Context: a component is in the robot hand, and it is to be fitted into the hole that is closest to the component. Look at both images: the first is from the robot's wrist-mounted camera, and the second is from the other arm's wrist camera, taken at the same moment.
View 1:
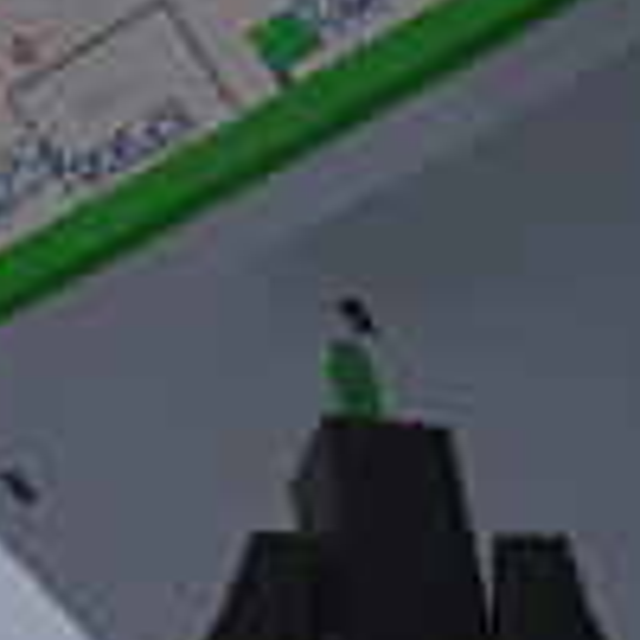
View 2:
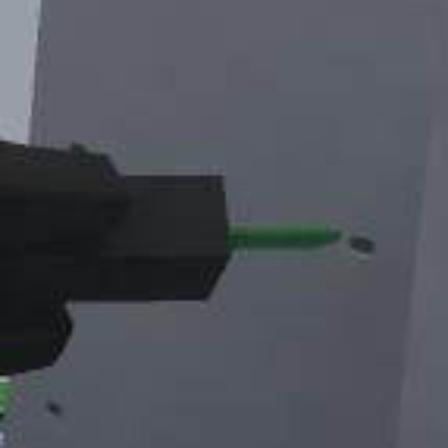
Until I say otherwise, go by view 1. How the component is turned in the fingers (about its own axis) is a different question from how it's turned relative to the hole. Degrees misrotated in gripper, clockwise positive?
+20.2°
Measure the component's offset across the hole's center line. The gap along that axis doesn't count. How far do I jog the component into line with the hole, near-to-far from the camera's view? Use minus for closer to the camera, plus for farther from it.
-1 mm
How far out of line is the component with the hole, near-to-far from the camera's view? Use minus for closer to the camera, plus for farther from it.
+1 mm
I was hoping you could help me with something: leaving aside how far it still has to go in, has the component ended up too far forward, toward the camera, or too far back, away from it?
back
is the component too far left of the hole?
yes
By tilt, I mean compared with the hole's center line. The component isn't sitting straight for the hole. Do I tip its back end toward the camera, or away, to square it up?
Toward
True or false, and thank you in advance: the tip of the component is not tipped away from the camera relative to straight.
True
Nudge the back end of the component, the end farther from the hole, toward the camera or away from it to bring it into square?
Toward the camera
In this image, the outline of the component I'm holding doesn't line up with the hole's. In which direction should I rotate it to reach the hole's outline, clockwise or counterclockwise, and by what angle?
Clockwise, 39.3°.
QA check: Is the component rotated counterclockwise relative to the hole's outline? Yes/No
Yes
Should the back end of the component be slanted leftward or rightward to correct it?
It should be slanted leftward.
